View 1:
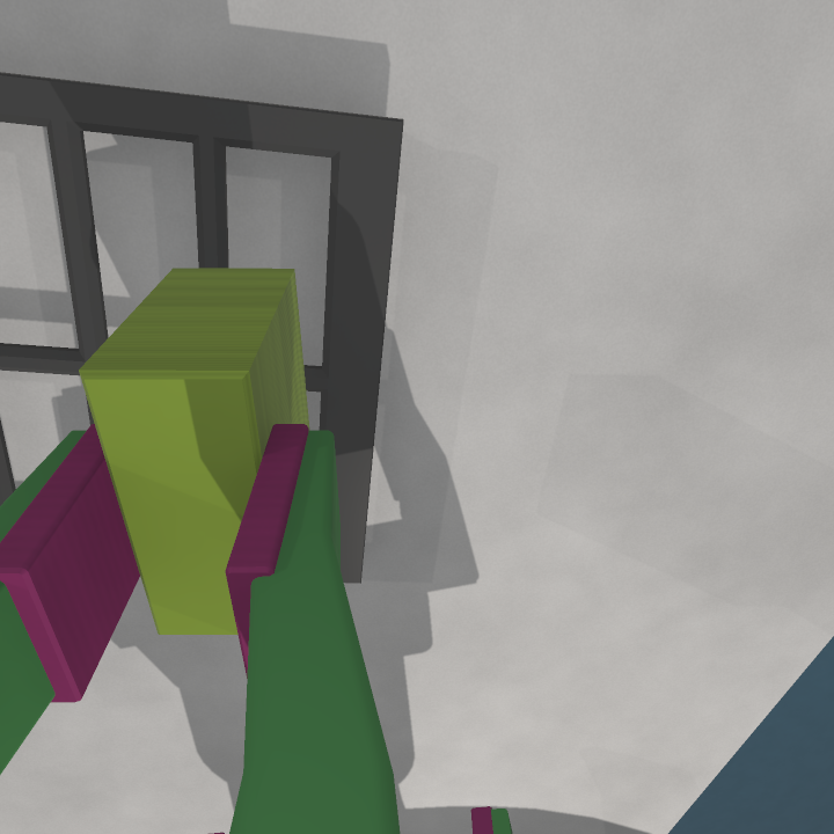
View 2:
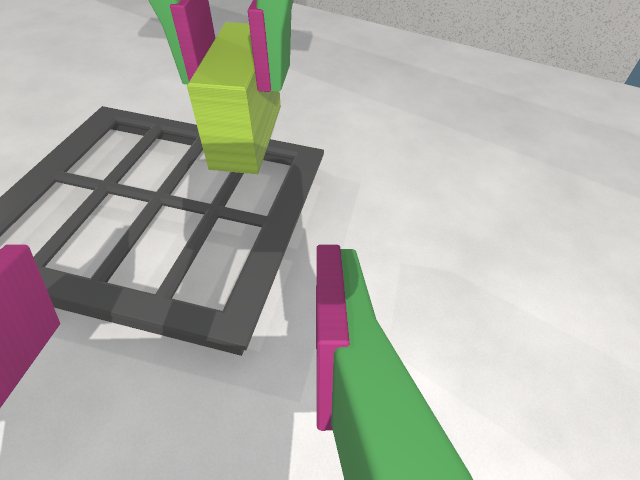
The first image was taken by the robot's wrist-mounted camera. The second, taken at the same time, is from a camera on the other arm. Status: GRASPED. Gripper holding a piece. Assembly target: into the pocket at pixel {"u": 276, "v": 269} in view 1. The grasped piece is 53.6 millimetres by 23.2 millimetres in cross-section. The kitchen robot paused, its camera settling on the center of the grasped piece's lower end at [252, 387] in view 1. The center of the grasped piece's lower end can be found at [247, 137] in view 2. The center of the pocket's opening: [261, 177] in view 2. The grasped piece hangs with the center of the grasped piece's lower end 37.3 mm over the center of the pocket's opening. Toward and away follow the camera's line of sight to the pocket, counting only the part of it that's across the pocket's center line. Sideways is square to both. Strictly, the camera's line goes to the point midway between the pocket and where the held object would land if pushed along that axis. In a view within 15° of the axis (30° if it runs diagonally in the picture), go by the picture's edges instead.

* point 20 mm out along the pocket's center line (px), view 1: [265, 294]
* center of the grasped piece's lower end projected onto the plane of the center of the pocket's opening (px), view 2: [251, 193]
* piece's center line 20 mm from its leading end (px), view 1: [230, 439]
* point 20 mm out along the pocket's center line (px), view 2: [259, 148]
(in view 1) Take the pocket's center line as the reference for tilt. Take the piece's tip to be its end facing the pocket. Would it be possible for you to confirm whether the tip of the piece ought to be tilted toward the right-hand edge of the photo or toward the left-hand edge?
It ought to be tilted toward the left-hand edge.
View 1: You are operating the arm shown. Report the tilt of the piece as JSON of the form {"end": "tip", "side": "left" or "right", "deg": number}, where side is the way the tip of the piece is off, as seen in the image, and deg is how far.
{"end": "tip", "side": "right", "deg": 2}
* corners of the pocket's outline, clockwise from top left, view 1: [222, 147], [331, 158], [321, 371], [228, 365]
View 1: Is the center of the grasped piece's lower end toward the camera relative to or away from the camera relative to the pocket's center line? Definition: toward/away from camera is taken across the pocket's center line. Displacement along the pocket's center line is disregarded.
away
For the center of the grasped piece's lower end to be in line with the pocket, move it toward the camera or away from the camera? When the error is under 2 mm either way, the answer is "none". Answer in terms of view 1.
toward
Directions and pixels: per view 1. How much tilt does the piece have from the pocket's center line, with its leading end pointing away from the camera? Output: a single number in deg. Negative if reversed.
-4
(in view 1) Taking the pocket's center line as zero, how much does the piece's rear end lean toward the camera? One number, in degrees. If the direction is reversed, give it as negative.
-4
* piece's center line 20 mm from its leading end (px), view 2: [241, 101]
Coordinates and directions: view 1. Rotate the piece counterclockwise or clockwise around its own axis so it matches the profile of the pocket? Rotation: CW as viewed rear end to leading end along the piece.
clockwise
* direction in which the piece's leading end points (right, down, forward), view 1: [-0.01, -0.53, 0.85]
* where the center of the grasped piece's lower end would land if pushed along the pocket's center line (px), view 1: [274, 326]
